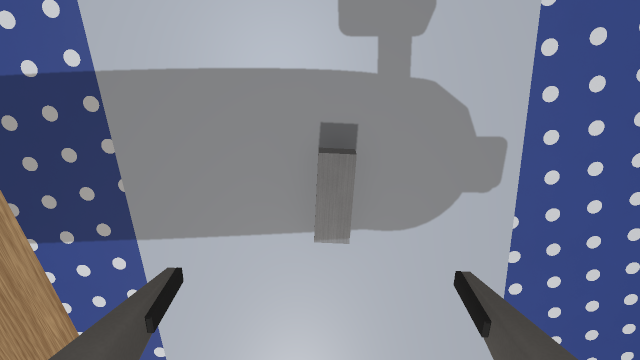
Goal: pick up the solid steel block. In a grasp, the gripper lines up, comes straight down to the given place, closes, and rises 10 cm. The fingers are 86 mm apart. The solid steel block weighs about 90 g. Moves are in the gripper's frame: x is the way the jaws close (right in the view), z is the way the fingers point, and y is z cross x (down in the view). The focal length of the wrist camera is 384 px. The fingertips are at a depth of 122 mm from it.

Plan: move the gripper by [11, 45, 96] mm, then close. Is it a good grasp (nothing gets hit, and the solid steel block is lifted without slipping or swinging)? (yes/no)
no

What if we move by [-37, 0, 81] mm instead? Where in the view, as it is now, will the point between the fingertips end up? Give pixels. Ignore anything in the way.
[247, 184]

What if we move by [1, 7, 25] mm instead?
[320, 253]

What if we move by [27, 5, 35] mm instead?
[385, 237]
